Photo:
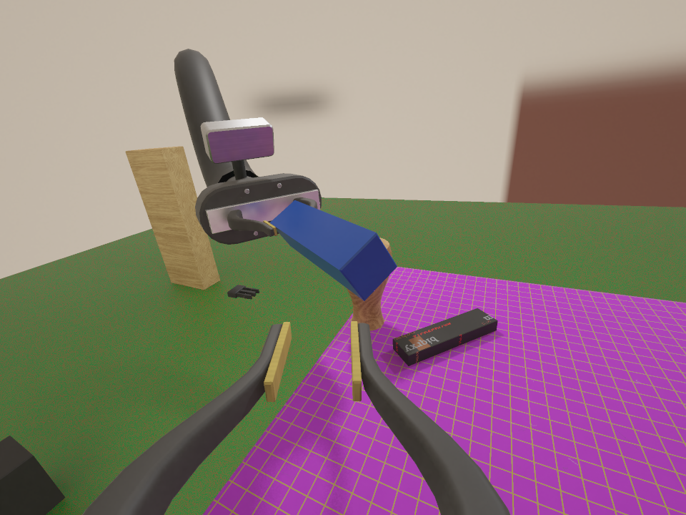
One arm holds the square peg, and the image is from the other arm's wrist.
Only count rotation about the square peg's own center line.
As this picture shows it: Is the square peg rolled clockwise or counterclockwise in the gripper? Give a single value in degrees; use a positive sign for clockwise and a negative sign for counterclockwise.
-30
